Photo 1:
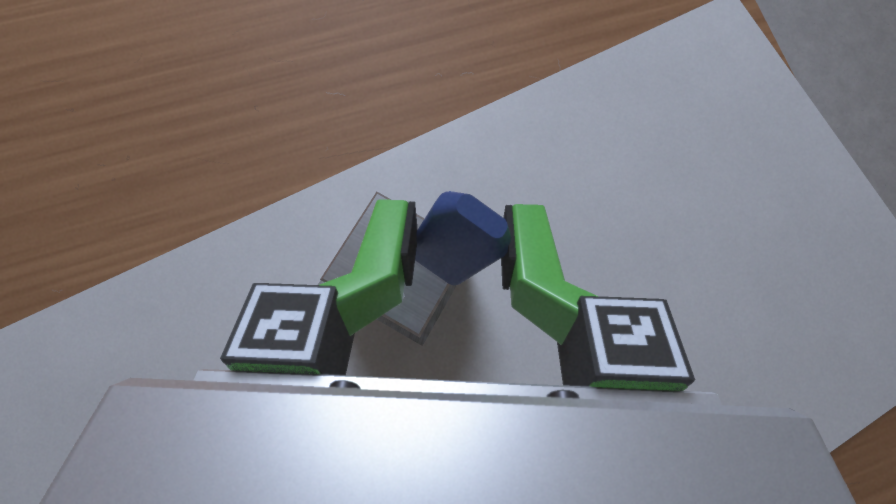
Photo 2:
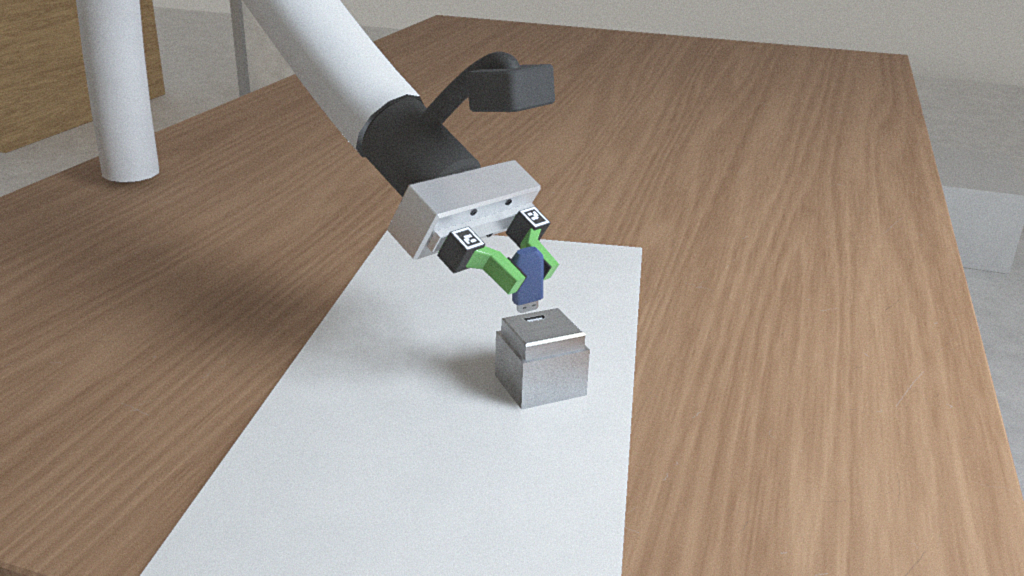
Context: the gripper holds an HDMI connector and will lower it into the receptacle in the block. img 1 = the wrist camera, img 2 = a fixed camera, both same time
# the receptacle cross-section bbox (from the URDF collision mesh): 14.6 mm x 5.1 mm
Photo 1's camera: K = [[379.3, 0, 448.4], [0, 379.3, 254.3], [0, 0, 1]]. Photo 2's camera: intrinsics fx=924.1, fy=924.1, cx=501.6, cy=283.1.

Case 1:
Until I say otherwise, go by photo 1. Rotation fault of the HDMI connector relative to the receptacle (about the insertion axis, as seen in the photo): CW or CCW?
CW
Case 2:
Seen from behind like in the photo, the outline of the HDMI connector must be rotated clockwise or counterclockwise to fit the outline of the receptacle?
counterclockwise
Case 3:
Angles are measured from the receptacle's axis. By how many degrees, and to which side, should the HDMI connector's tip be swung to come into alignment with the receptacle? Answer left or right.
12 degrees, right
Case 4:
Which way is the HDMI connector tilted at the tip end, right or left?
Left
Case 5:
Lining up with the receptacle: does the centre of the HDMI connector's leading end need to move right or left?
Left
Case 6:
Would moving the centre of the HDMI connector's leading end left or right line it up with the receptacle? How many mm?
16.3 mm left
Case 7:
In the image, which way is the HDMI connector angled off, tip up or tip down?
Tip down
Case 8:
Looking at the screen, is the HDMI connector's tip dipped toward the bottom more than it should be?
Yes
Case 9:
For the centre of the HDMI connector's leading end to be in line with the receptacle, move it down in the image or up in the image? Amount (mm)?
5.6 mm down
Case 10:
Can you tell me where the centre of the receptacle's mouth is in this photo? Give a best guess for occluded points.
(385, 287)
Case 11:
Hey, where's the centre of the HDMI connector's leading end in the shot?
(430, 266)
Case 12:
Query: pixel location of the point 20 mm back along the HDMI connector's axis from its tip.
(447, 250)
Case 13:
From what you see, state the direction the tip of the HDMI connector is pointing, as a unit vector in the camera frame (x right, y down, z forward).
[-0.28, 0.26, 0.92]
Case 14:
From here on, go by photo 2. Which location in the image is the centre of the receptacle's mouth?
(534, 318)
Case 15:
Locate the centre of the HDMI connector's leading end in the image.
(528, 309)
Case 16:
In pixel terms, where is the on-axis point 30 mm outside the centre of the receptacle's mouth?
(536, 277)
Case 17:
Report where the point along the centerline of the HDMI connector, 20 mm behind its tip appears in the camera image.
(527, 285)
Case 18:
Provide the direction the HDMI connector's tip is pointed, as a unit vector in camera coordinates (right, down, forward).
[0.03, 0.77, 0.63]
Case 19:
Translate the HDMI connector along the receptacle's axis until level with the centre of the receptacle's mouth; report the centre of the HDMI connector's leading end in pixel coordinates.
(527, 330)
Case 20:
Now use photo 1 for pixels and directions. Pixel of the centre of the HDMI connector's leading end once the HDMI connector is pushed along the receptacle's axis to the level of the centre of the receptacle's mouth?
(429, 272)
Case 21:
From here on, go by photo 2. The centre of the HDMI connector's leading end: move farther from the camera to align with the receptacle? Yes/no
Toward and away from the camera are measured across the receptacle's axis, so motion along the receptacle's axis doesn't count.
Yes
